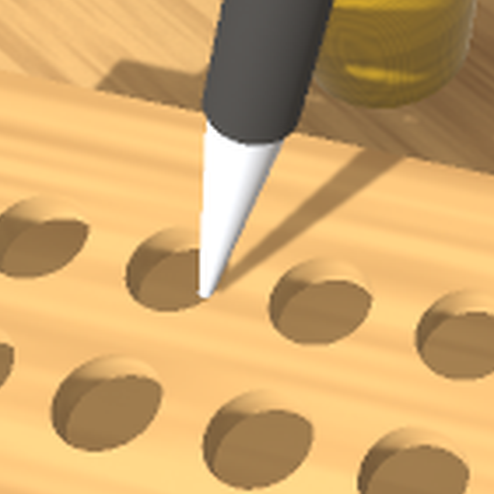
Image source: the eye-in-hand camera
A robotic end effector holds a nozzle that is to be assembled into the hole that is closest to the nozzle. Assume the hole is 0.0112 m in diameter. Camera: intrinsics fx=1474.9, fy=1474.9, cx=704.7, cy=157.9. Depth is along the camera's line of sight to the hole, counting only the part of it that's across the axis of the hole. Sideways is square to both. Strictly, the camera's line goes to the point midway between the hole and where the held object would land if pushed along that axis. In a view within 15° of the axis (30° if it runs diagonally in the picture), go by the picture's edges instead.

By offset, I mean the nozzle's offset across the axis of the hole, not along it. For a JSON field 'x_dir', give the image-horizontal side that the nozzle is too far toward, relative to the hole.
right
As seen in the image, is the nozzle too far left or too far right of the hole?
Too far right
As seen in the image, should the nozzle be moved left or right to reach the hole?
Left
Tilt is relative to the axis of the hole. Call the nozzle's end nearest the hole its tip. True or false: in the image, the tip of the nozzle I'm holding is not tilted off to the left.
False
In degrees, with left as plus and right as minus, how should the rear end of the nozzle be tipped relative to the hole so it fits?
+18.2°
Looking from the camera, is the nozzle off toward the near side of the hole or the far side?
Near side
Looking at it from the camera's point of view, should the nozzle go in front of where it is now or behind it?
behind
